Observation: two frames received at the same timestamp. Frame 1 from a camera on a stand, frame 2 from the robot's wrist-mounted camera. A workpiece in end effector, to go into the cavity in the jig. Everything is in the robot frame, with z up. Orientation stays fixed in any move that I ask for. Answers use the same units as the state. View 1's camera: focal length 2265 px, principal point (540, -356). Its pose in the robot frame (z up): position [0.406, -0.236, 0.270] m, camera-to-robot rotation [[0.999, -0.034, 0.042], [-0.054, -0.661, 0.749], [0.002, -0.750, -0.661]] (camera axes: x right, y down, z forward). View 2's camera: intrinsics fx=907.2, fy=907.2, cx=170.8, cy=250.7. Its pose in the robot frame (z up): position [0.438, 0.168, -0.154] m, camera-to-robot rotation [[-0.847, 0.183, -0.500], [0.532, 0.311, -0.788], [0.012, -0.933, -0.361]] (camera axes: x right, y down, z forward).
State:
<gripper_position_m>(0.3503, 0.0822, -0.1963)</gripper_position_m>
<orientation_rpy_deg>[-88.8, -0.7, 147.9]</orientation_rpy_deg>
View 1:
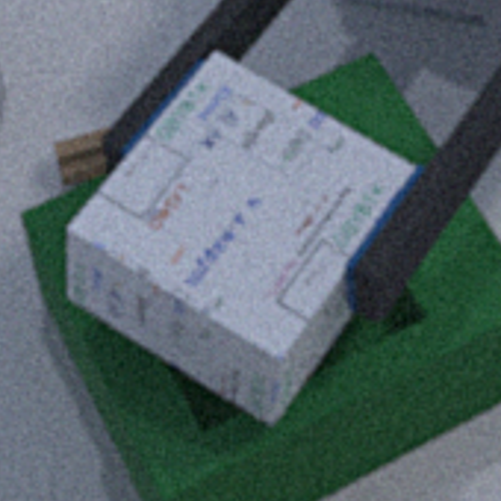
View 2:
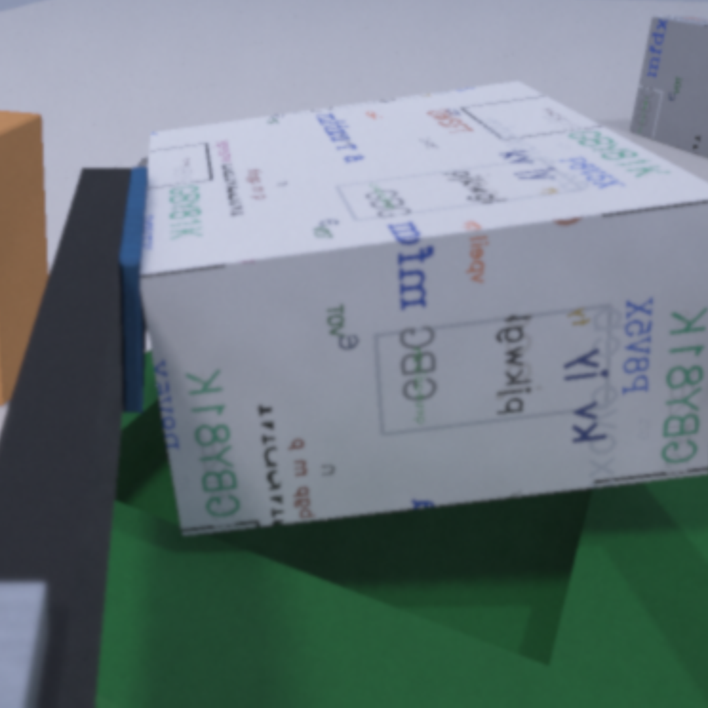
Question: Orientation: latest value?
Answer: [-88.8, -0.7, 147.9]
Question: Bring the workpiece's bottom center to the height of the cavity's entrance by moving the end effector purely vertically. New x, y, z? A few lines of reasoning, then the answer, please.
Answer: Now at (0.3503, 0.0822, -0.1963)
Move by (0.0000, 0.0000, -0.0079)
x: 0.3503 + 0.0000 = 0.3503
y: 0.0822 + 0.0000 = 0.0822
z: -0.1963 - 0.0079 = -0.2042
Answer: (0.3503, 0.0822, -0.2042)
